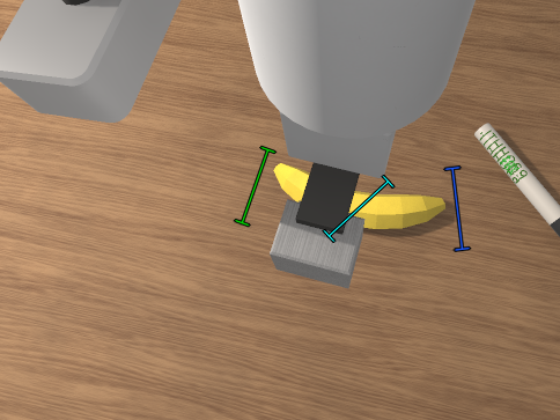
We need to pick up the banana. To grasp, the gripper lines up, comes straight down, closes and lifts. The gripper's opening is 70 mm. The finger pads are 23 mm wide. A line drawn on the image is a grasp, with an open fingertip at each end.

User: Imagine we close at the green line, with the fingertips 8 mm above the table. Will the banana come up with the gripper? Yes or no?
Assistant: No
